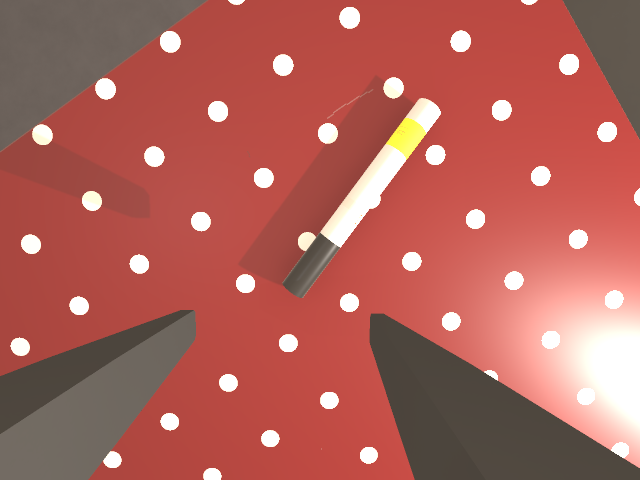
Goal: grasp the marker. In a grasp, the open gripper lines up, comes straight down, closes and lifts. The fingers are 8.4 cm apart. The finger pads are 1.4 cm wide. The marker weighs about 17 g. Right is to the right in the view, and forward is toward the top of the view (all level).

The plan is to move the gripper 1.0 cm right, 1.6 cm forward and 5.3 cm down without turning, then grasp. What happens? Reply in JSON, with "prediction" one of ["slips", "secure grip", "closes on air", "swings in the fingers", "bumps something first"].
{"prediction": "secure grip"}

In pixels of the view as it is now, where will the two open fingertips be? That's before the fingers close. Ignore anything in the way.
(240, 270) and (371, 272)

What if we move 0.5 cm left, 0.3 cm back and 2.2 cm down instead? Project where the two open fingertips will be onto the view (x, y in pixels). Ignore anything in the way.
(201, 314) and (353, 317)

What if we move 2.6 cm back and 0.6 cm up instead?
(193, 381) and (371, 384)

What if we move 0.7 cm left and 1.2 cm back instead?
(182, 347) and (355, 350)

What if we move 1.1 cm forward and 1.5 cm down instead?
(205, 293) and (365, 296)

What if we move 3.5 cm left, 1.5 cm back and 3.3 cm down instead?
(158, 327) and (301, 330)

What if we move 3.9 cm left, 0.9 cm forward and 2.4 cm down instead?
(140, 292) and (292, 295)

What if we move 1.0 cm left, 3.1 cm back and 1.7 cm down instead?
(190, 367) and (344, 370)

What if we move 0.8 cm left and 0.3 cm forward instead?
(179, 318) and (354, 321)
